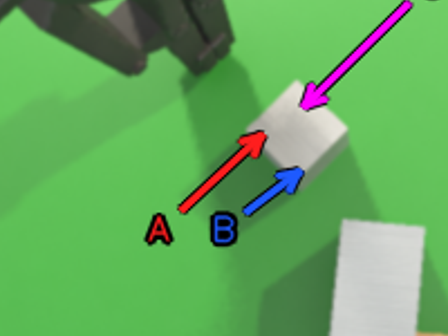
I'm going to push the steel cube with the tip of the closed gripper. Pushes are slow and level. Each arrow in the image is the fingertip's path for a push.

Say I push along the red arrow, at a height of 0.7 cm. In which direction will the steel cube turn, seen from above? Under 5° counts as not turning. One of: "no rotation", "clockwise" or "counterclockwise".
clockwise
